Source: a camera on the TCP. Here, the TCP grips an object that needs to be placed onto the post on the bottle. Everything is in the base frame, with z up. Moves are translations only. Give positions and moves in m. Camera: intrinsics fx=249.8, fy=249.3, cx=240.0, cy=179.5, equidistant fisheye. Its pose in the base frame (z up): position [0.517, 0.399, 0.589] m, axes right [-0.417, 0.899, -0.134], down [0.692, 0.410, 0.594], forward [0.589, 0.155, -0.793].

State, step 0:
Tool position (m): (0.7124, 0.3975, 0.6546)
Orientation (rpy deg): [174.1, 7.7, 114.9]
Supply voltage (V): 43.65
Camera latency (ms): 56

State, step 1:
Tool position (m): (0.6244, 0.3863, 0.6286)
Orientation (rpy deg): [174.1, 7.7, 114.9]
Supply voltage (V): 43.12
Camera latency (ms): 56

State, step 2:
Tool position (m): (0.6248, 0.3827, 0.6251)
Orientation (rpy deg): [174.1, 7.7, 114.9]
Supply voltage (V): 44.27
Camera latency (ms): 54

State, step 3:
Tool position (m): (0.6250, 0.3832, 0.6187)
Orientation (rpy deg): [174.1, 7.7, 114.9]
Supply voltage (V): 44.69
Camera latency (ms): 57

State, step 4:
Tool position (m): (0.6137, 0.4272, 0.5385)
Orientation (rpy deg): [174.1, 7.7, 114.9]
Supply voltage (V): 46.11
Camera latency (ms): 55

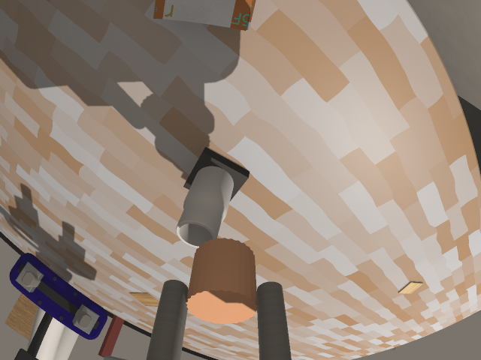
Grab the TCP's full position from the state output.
(0.6137, 0.4272, 0.5385)

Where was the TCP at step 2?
(0.6248, 0.3827, 0.6251)

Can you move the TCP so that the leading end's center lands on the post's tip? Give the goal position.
(0.6217, 0.4106, 0.5253)

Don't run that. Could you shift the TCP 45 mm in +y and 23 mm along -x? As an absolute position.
(0.5907, 0.4722, 0.5385)
